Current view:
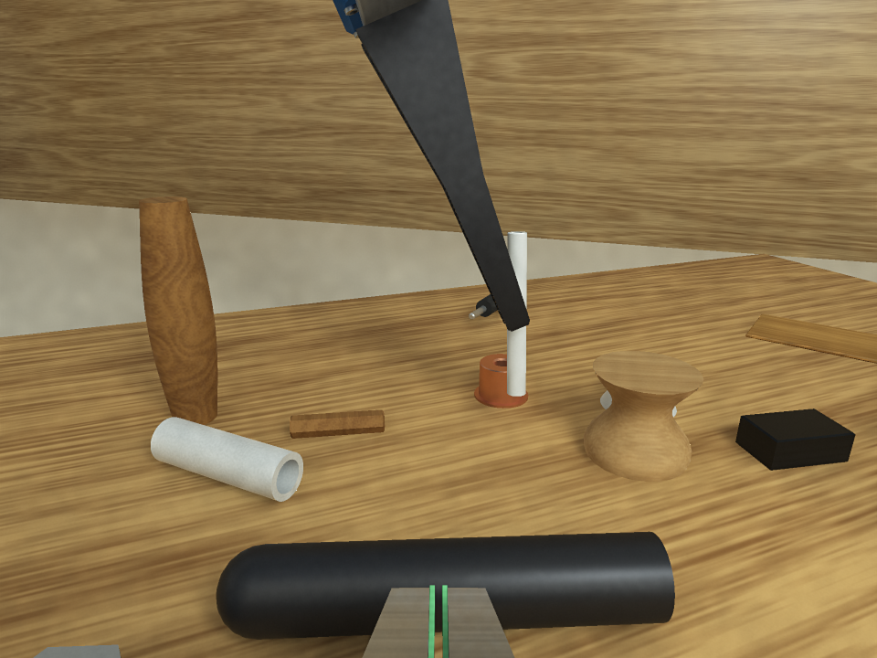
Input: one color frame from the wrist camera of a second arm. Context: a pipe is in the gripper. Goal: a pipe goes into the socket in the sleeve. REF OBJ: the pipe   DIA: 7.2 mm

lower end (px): (516, 392)
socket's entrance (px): (502, 362)
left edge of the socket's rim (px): (494, 361)
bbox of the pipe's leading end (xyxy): [507, 389, 525, 396]
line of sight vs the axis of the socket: 67°
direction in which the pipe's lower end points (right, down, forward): [0.03, 0.96, 0.26]
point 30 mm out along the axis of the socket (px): (505, 297)
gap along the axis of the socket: 2 mm
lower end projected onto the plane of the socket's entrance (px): (516, 397)
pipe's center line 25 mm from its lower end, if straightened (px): (519, 332)
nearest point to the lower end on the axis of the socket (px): (502, 357)

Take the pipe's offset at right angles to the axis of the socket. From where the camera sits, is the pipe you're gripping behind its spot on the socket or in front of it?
In front

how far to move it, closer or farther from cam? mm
farther, 34 mm

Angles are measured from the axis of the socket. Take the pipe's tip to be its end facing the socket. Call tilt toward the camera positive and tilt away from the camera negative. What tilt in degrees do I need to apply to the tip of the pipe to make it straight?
-5°

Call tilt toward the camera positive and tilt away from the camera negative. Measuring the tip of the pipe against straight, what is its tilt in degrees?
+5°

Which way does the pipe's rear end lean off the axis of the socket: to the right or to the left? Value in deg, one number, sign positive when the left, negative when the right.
3

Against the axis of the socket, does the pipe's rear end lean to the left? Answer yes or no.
yes
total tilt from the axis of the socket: 6°
